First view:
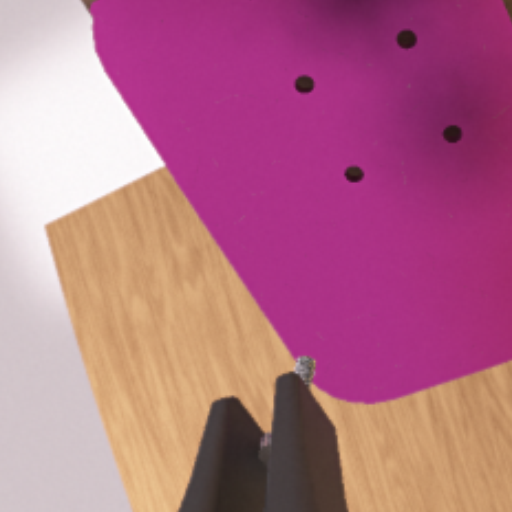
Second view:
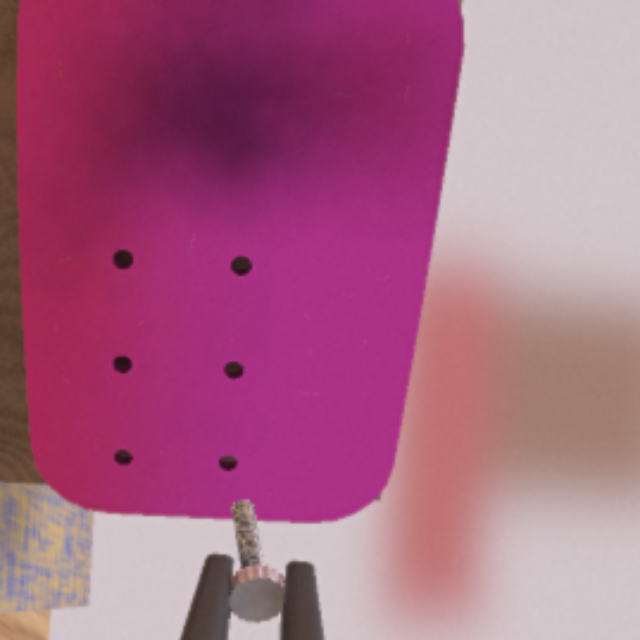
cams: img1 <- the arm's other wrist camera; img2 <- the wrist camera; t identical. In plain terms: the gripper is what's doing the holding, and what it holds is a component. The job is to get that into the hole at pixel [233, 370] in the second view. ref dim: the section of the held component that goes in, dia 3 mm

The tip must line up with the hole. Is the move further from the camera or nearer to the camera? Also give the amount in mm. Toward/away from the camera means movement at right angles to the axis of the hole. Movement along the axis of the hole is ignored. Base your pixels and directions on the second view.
17.3 mm further
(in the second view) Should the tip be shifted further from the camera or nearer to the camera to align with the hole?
Further
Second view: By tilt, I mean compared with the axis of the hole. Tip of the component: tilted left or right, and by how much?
Left by 5.5°
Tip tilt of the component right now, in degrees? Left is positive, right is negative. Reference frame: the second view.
+5.5°
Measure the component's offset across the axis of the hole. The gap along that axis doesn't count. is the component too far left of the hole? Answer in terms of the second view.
no
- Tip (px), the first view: (306, 362)
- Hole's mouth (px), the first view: (304, 84)
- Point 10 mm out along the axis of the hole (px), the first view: (299, 102)
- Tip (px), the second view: (242, 508)
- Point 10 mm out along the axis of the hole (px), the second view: (233, 393)
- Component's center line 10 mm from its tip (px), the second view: (250, 554)
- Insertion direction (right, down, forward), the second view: [-0.07, -0.55, 0.83]
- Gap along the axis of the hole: 71.4 mm
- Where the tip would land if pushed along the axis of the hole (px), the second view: (244, 295)
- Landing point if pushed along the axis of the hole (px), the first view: (337, 152)
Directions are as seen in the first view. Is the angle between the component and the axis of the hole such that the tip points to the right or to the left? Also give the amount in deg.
Unclear from this view: probably between 10.0 degrees left and 25.0 degrees right. A closer look or another angle would help.
